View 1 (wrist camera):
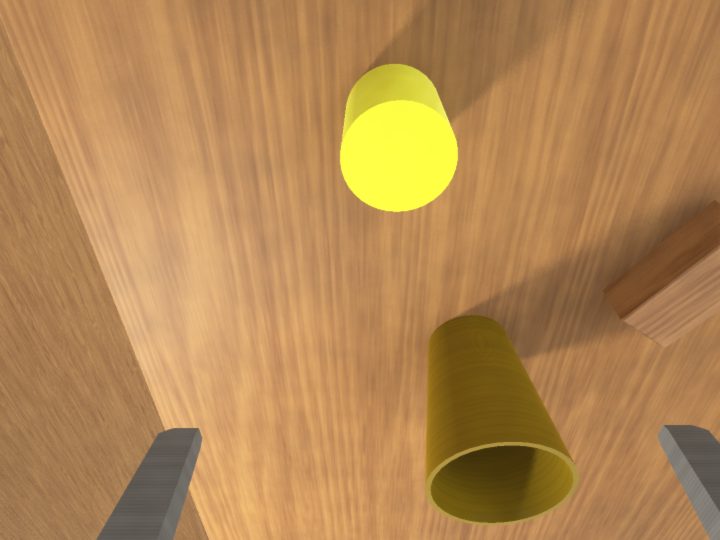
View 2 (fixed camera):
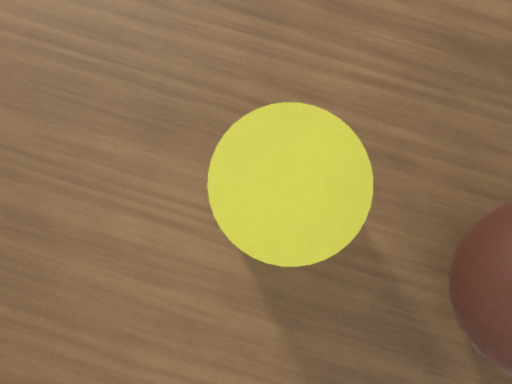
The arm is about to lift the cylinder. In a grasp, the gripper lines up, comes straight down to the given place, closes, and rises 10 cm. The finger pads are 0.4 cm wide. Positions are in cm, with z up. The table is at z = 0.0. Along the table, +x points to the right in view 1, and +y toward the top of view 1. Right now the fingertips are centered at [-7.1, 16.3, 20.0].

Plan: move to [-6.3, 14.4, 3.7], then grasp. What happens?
It slips out as the fingers close.

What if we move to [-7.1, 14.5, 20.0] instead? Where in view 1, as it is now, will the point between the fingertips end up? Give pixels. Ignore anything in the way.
[420, 481]

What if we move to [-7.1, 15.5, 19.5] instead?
[420, 433]
